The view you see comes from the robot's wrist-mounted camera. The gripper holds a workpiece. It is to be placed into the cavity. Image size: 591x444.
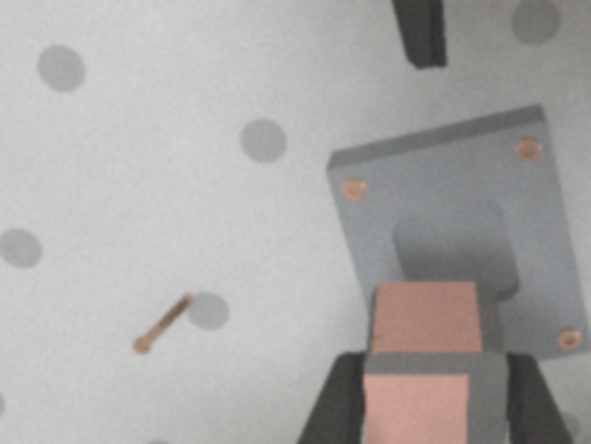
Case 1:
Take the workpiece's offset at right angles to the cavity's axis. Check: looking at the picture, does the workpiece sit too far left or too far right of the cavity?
Too far left
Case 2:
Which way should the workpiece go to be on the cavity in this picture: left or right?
right
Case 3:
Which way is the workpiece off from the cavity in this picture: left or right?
left
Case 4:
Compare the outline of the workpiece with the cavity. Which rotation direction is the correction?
Counterclockwise
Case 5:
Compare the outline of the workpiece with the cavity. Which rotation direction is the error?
Clockwise
